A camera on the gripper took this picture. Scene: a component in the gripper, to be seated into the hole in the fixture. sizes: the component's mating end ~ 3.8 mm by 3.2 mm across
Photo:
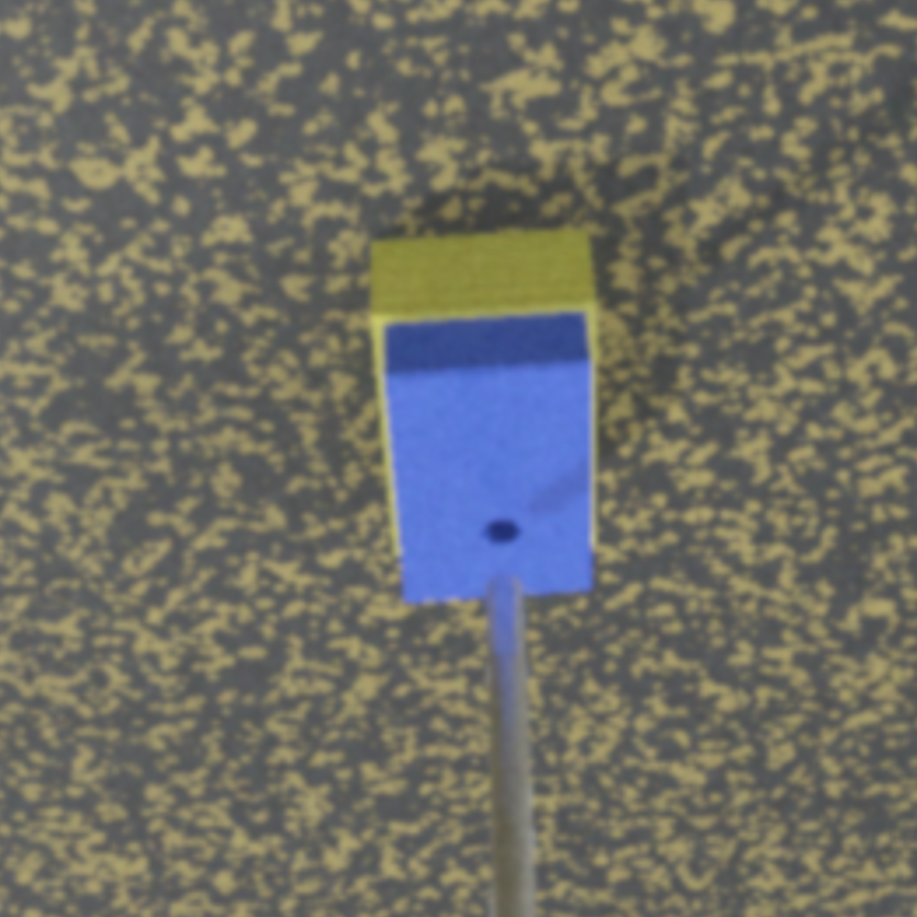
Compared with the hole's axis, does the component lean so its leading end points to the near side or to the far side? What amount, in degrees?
Far side, 3.3°

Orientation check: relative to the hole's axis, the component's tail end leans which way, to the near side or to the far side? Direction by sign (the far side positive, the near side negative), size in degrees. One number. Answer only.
-3.3

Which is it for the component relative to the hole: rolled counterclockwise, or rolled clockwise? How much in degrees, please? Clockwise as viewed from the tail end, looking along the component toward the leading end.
Can't tell exactly from this view: somewhere between 30.0° clockwise and 6.0° counterclockwise. I'd look again from closer, or from another side.
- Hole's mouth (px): (501, 532)
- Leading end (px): (503, 582)
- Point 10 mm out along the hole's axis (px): (507, 615)
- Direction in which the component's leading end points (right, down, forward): [-0.04, -0.60, 0.80]
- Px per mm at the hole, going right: 9.9
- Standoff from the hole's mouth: 6.2 mm
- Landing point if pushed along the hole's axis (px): (500, 531)
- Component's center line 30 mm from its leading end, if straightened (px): (524, 865)
